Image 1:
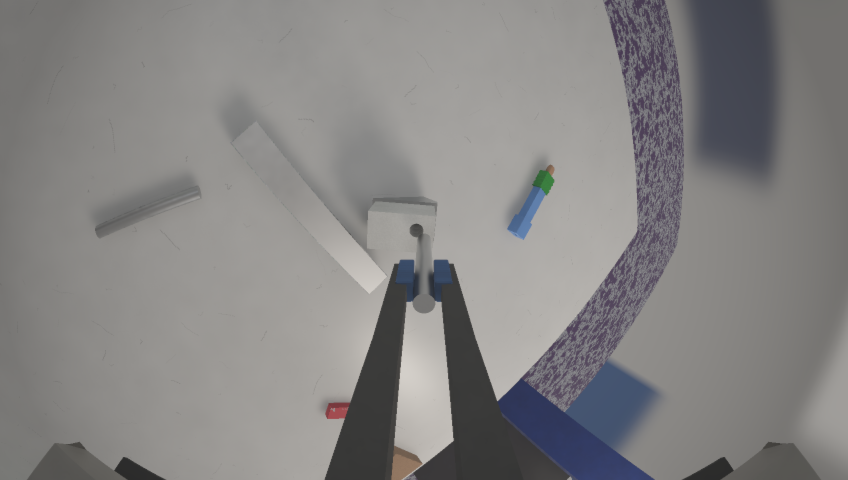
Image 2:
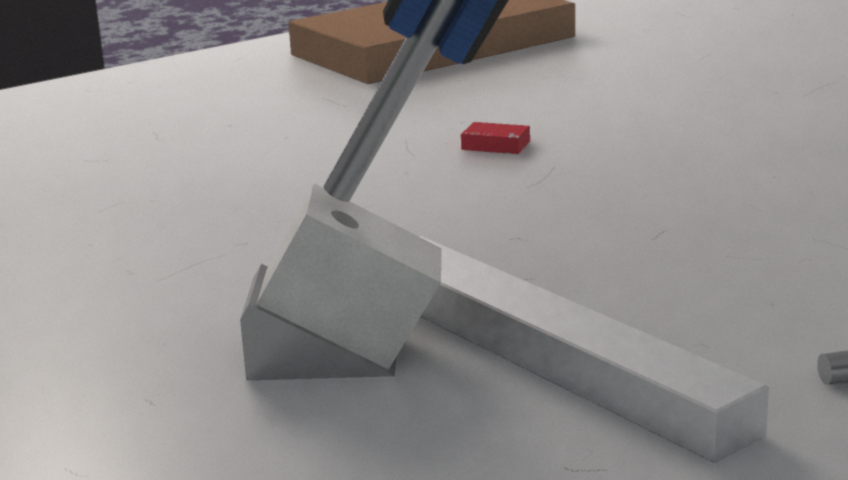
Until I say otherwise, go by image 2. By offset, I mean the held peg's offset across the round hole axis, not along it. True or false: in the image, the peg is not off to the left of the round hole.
False
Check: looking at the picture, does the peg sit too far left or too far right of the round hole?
Too far left
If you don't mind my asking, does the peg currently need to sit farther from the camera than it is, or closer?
closer
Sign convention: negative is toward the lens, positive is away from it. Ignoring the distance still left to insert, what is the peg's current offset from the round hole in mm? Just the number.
3.7
